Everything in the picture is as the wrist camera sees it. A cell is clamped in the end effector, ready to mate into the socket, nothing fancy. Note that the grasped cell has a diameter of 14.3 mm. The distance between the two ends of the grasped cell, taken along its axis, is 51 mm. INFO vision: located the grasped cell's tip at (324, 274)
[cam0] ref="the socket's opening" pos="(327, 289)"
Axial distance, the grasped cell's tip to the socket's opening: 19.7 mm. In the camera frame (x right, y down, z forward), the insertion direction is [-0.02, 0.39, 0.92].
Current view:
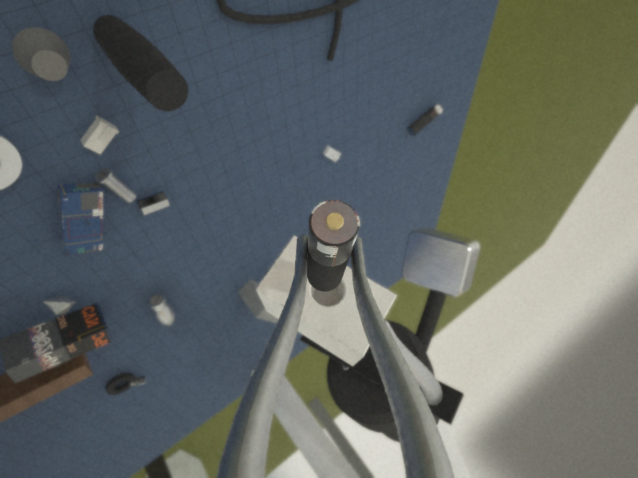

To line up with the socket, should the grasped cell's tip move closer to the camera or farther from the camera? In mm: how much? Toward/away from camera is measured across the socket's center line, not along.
0 mm
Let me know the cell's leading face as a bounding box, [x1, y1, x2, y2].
[306, 257, 342, 291]
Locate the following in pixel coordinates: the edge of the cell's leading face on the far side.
(326, 257)
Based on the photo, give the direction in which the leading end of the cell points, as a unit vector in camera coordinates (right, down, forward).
[-0.04, 0.37, 0.93]
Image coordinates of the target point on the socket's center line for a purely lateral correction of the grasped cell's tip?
(329, 275)
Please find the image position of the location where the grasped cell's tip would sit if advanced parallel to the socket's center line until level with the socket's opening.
(323, 288)
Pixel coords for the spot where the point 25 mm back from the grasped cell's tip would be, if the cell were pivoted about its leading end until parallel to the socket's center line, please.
(326, 251)
